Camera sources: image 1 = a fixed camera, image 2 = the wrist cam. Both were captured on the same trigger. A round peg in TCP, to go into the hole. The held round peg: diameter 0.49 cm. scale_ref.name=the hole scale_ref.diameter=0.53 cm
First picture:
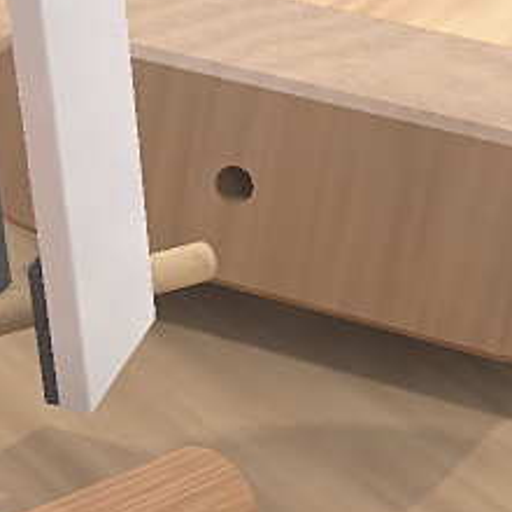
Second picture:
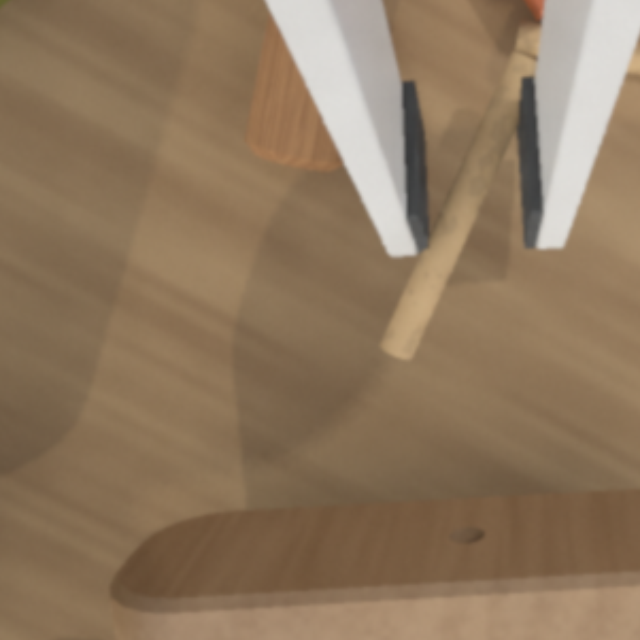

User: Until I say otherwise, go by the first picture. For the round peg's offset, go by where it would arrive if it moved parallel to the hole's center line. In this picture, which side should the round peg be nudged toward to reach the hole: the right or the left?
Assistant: It should be nudged toward the left.

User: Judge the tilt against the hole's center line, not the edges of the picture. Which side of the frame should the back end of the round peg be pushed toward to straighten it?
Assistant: Right

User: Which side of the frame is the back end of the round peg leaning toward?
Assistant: Left

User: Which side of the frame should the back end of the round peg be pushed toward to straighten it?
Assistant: Right
